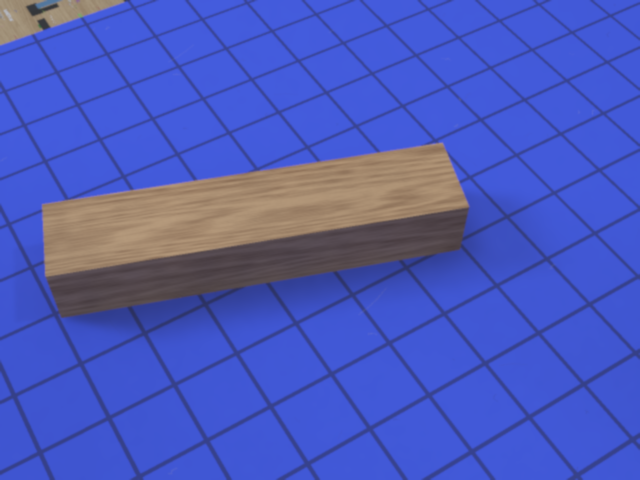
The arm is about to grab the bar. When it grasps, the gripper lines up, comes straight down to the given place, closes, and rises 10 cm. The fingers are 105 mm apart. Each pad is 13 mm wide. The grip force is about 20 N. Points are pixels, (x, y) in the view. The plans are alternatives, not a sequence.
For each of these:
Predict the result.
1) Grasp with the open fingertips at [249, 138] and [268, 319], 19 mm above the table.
It's held firmly, and lifts cleanly.
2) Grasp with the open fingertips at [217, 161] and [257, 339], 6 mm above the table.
It's held firmly, and lifts cleanly.
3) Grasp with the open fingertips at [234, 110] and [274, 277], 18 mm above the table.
It's held firmly, and lifts cleanly.
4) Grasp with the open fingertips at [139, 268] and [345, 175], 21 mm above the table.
A finger hits the bar on the way in.
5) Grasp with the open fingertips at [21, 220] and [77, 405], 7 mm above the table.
It slips out as the fingers close.
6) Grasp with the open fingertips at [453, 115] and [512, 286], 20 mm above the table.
The fingers miss it, and close on air.
